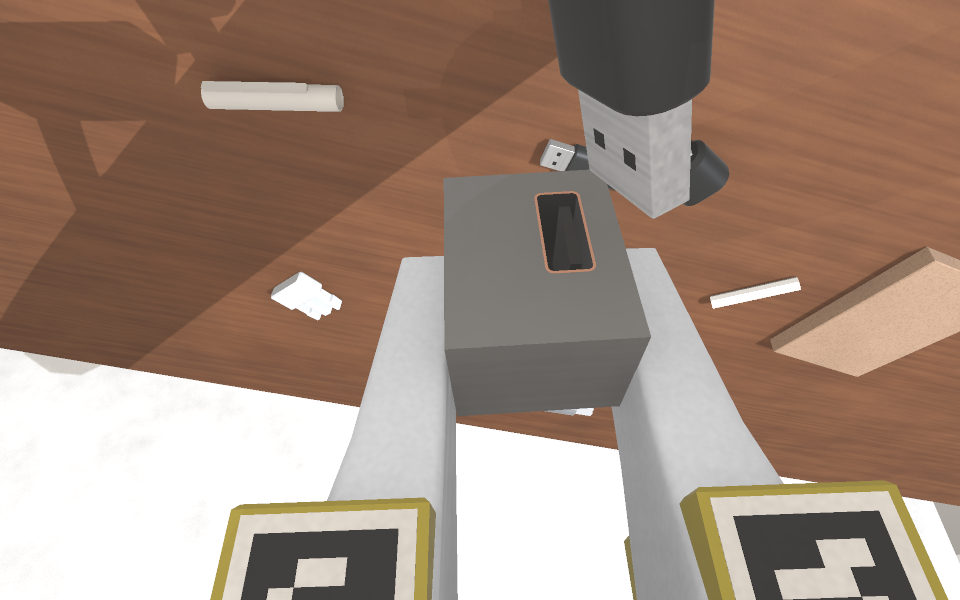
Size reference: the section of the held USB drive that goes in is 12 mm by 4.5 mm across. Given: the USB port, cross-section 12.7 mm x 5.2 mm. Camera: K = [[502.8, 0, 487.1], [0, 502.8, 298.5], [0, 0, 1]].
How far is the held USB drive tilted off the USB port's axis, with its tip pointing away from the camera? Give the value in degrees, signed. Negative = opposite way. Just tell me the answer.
-3
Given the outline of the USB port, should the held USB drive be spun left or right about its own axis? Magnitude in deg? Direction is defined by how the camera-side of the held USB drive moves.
22° left
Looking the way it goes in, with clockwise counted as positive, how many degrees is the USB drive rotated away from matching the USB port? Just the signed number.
-22
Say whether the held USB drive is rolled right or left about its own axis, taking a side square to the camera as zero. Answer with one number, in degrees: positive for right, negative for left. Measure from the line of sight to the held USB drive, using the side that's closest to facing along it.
33
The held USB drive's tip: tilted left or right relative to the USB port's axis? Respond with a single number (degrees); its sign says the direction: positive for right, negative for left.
15
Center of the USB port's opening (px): [563, 229]
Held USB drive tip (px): [636, 185]
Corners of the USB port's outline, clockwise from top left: [536, 195], [576, 192], [594, 268], [548, 271]
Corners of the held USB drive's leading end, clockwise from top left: [588, 170], [621, 154], [690, 201], [653, 221]
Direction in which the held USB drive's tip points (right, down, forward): [0.26, 0.65, 0.71]
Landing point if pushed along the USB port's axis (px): [623, 231]
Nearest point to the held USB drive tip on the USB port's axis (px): [569, 184]
